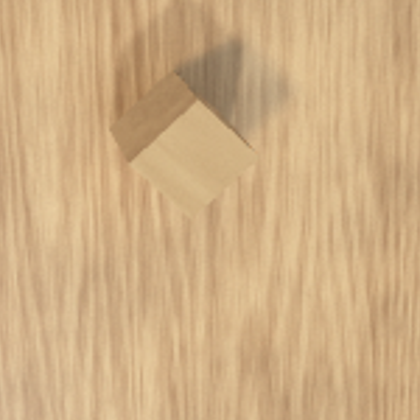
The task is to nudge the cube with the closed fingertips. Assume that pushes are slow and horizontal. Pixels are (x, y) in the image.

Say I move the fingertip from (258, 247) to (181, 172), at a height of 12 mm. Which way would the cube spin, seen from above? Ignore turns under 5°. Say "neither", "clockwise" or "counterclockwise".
clockwise
